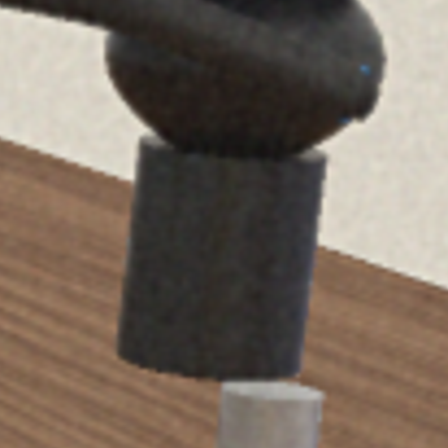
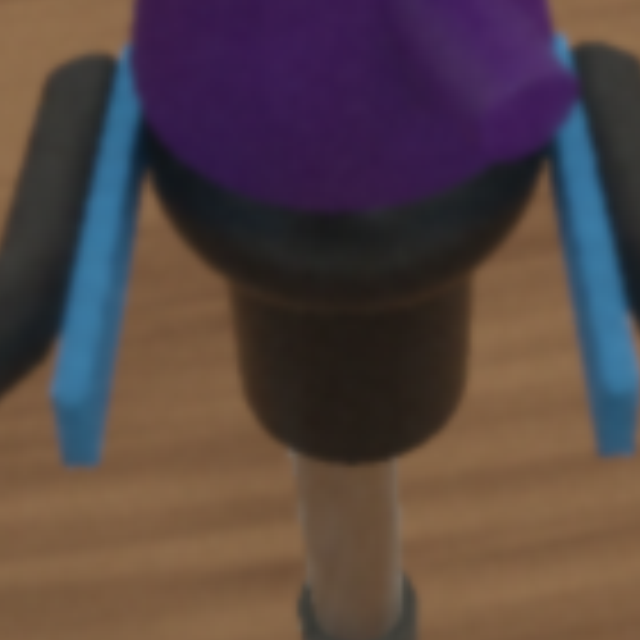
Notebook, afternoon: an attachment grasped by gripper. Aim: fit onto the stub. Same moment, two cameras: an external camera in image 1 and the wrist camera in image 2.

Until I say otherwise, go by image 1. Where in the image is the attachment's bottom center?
(206, 363)
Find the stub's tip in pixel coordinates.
(272, 390)
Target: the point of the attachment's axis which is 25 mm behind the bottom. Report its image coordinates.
(246, 32)
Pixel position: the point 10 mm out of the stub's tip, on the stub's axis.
(286, 260)
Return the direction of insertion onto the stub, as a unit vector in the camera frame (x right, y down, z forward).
[-0.05, 0.97, 0.23]
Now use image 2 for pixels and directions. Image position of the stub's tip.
(331, 308)
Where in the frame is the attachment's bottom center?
(353, 368)
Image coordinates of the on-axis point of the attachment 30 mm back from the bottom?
(341, 41)
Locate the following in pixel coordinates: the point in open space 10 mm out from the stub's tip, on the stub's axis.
(324, 218)
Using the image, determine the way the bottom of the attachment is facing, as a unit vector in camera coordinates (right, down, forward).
[0.02, 0.74, 0.68]
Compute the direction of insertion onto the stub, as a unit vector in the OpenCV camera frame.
[0.03, 0.73, 0.69]
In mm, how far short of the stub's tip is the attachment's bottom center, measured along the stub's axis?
2.1 mm
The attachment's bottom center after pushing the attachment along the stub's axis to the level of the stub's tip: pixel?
(355, 385)
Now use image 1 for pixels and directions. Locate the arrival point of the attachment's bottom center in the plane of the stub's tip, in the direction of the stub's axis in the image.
(204, 391)
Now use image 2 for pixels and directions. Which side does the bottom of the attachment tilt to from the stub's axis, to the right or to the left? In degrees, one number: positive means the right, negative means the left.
-1
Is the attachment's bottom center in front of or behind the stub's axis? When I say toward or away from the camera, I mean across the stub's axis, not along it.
In front
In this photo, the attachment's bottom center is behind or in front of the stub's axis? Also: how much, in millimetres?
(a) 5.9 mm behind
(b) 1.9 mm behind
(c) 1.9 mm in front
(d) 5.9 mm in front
d
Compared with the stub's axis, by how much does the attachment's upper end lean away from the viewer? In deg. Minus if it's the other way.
+1
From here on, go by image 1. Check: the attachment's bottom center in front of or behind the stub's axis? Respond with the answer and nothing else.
In front
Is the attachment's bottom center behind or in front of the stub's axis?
In front
